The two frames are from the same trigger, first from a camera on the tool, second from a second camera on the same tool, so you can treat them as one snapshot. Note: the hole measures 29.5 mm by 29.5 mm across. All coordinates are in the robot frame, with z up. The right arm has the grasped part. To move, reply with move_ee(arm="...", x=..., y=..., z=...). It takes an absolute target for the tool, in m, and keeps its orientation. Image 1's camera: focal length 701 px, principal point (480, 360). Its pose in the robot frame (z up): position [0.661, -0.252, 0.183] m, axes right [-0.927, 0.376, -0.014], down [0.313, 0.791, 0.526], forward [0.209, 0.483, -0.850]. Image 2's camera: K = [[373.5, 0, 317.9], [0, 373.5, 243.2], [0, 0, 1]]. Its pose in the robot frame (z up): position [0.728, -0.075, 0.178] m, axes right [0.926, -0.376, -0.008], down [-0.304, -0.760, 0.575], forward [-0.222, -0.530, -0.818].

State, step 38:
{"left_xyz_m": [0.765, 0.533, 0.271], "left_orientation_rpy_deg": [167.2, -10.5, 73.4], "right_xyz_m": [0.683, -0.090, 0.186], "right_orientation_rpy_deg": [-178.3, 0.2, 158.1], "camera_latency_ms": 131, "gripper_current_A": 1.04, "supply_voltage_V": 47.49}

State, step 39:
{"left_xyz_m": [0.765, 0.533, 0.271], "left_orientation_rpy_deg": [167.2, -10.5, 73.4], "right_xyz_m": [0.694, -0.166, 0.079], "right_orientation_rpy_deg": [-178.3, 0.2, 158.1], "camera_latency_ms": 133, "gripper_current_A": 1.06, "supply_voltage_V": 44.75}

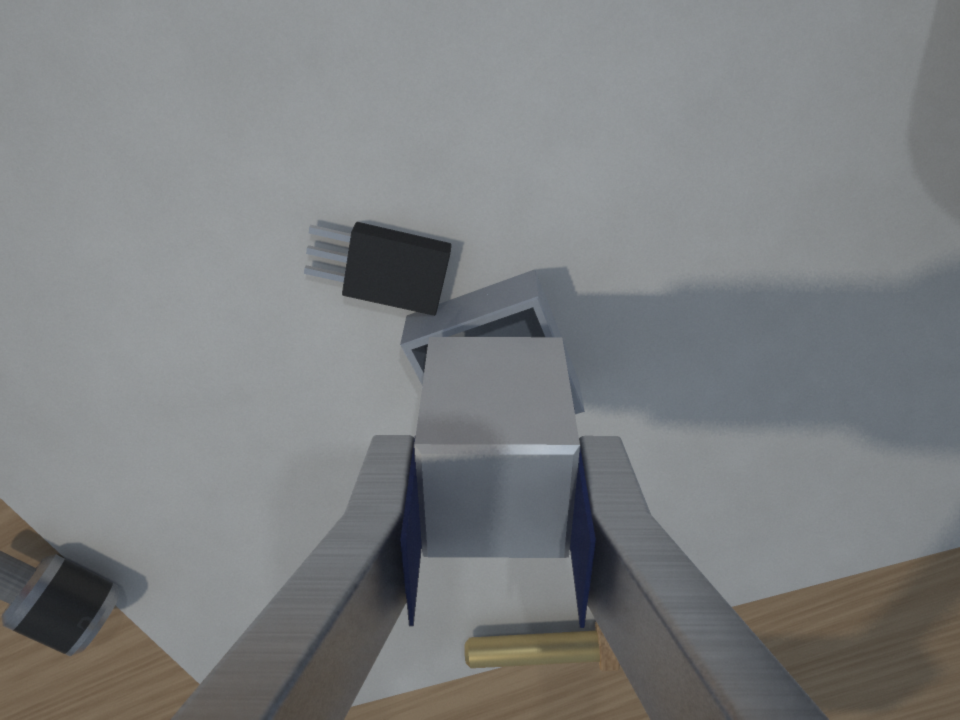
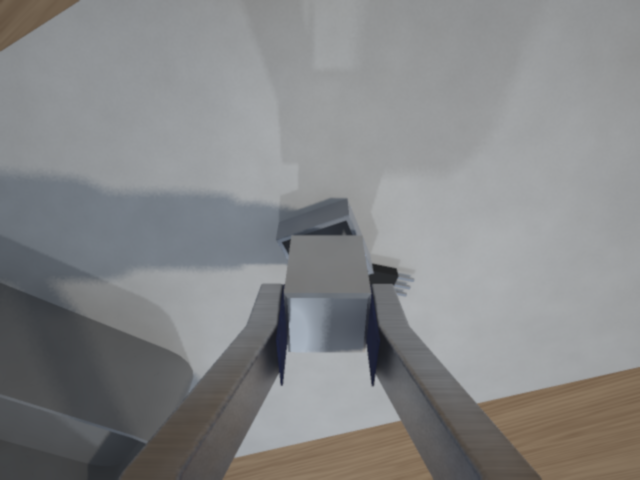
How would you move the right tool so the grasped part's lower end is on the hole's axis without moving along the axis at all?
move_ee(arm="right", x=0.694, y=-0.166, z=0.079)
